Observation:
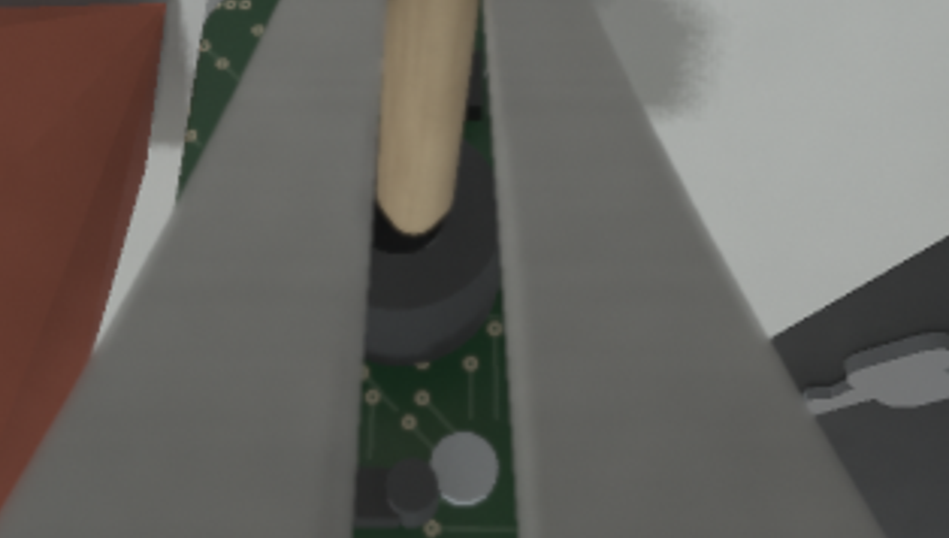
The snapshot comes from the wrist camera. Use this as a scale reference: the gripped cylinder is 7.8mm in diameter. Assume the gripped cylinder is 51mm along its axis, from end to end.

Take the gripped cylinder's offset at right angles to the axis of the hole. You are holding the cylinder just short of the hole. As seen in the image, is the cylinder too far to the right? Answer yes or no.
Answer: Yes

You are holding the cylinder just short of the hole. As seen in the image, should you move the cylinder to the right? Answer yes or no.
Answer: No

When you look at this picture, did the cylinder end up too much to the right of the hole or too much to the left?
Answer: right

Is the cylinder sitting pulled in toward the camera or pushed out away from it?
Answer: Pulled in toward the camera, 4.7 mm.

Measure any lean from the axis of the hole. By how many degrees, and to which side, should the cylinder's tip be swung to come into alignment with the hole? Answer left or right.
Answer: 3 degrees, right
